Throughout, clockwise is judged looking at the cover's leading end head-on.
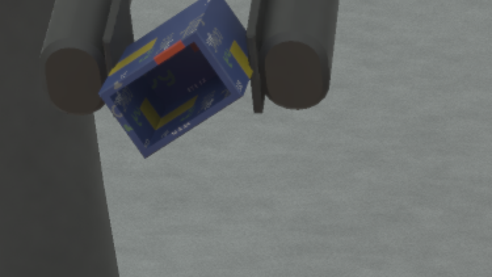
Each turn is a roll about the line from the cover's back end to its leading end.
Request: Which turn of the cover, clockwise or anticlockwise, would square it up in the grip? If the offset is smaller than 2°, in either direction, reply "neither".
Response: Clockwise

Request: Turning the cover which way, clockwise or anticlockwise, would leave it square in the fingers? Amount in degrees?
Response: Clockwise, 31°
